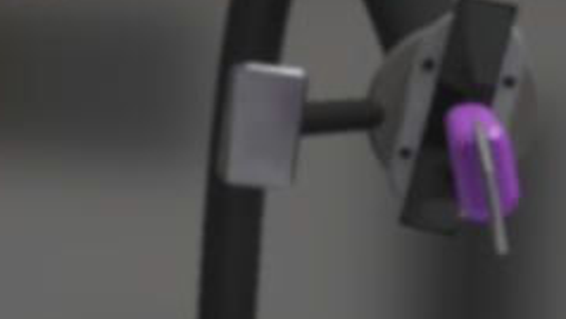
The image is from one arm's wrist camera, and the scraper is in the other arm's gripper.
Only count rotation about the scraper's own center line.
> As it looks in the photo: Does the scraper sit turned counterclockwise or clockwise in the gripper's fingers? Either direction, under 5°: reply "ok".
counterclockwise

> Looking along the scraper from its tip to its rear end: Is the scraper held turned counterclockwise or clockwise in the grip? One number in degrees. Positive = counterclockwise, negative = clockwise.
26
